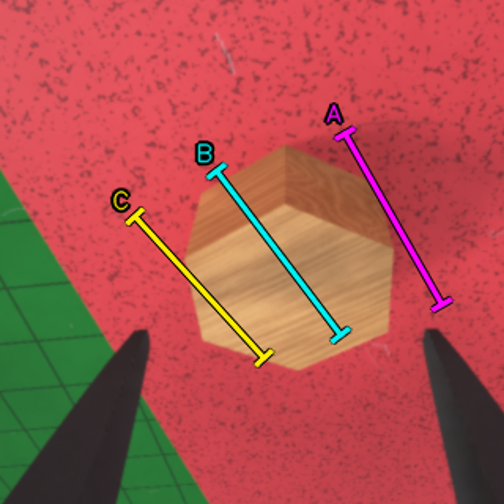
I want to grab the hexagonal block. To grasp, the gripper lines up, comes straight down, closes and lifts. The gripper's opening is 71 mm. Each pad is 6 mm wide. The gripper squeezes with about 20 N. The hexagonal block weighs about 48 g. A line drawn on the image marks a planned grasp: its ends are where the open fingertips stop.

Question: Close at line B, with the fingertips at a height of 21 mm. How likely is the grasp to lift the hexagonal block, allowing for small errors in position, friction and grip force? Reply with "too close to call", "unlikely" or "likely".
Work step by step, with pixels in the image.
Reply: Open fingertips: [216, 171] and [340, 335]
Way in: clear.
The fingers overlap it by 10 mm from their tips.
Width at the pads: 54 mm
Once gripped, the pads press on it head-on.
Weight: about 48 g
Center of mass: [291, 260], 1 mm horizontally from the middle of where it's gripped
The pads can hold that.
Answer: likely
